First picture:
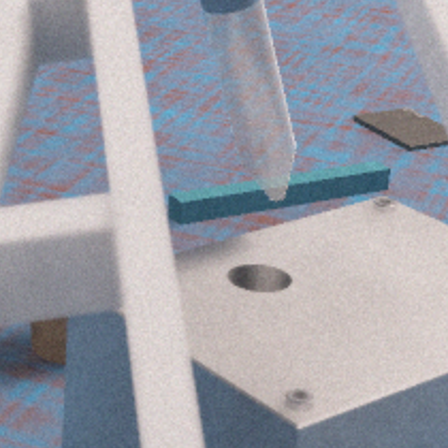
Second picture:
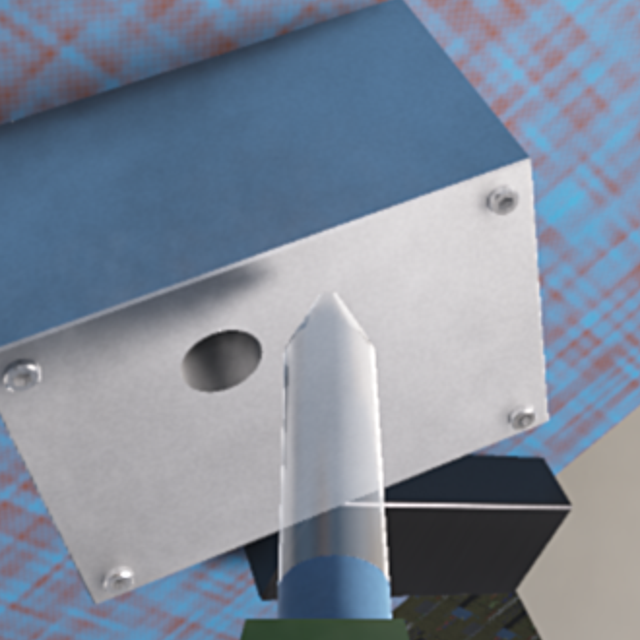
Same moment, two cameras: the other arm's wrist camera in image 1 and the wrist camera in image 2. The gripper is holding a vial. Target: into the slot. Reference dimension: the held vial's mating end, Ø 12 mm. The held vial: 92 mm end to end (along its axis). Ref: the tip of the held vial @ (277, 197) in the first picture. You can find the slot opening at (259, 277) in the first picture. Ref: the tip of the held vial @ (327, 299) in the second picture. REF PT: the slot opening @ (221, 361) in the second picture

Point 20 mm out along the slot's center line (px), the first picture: (267, 182)
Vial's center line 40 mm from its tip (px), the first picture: (237, 24)
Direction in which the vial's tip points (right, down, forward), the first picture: [0.23, 0.89, 0.38]
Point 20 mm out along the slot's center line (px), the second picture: (257, 465)
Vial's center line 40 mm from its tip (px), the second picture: (332, 546)
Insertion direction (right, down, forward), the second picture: [-0.32, -0.51, 0.80]
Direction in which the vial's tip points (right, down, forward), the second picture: [-0.02, -0.52, 0.86]
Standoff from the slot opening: 9 mm
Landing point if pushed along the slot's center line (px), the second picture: (309, 260)
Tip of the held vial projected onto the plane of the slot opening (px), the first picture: (274, 235)
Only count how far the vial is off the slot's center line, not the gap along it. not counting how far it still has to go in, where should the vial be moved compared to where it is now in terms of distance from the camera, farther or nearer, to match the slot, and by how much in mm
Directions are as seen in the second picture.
farther, 12 mm
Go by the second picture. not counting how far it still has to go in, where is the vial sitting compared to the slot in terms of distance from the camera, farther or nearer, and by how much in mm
nearer, 12 mm
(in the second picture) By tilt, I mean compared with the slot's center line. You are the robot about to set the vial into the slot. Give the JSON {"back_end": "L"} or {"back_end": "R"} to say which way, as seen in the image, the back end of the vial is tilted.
{"back_end": "L"}
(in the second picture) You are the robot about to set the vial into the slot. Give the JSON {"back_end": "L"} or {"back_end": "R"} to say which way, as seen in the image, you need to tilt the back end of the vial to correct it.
{"back_end": "R"}
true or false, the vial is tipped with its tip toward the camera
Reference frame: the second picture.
false
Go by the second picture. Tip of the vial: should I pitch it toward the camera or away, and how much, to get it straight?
Toward, 6°
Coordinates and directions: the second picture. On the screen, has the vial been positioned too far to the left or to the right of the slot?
It has been positioned too far to the right.
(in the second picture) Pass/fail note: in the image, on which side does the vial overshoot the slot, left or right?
Right
